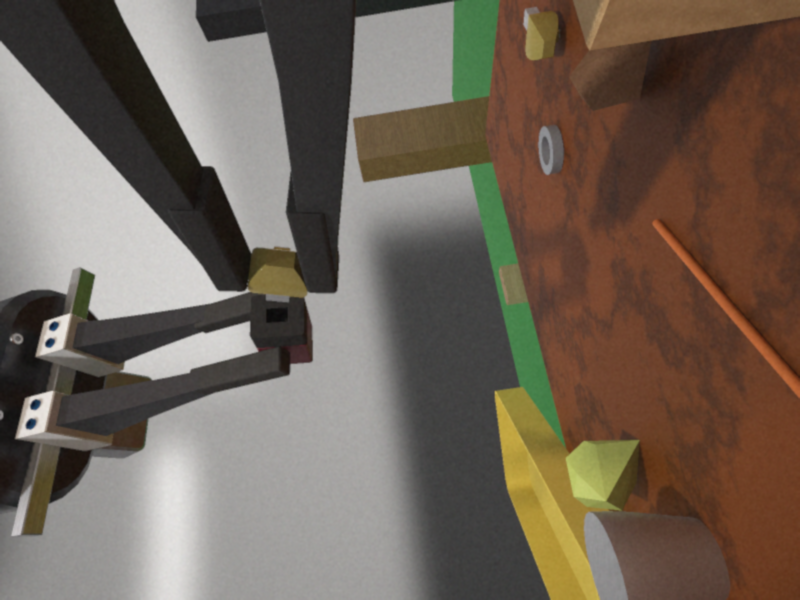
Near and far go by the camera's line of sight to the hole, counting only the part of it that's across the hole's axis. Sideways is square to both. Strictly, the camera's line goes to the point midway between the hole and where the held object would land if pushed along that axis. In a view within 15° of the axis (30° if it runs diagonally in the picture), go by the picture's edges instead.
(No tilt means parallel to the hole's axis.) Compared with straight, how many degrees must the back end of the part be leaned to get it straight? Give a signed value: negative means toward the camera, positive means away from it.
+13.6°
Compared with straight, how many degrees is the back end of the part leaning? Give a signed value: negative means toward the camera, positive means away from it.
-13.6°
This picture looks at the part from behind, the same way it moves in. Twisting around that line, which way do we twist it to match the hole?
Counterclockwise.
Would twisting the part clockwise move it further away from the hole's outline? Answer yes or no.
Yes
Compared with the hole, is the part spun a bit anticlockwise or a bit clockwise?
clockwise
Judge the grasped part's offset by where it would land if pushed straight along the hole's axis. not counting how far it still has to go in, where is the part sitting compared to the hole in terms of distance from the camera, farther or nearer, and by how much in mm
farther, 0.7 mm
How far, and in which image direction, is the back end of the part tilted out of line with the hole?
7.1° to the right
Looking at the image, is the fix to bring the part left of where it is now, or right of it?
The fix is to bring it left.
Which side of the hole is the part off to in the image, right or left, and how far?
Right, 3.0 mm
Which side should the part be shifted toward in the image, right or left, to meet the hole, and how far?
Left, 3.0 mm
